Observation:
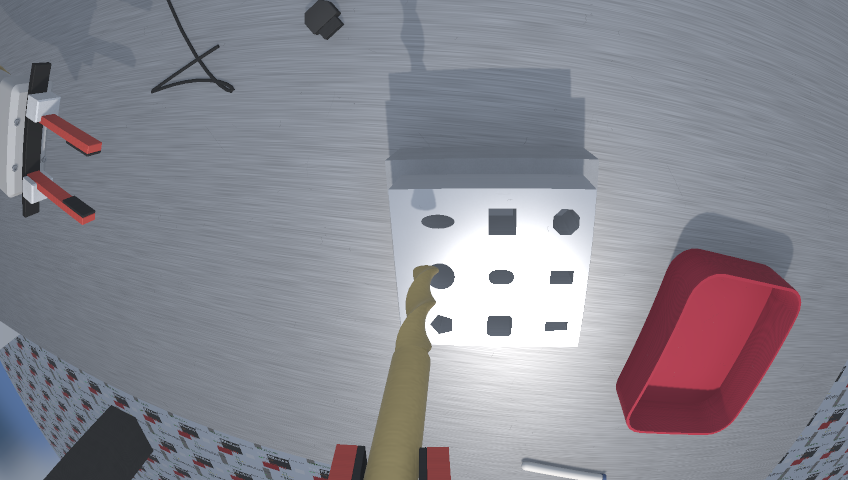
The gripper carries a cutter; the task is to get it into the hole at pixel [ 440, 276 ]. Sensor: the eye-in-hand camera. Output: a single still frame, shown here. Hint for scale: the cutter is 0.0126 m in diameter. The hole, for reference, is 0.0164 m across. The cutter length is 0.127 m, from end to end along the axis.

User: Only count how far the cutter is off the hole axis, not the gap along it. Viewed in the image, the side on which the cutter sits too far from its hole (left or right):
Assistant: Left

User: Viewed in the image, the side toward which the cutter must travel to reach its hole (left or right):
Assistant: Right

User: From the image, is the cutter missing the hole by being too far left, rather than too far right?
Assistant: Yes

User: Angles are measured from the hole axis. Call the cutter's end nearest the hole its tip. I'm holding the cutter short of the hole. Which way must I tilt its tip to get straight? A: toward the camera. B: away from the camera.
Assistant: A

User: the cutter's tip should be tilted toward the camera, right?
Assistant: yes

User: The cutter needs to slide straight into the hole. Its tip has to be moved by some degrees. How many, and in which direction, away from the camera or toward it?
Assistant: 3 degrees, toward the camera.

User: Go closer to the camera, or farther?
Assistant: Farther.

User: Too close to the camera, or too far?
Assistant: Too close.

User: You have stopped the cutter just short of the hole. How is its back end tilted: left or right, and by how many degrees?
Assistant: Right, 4°
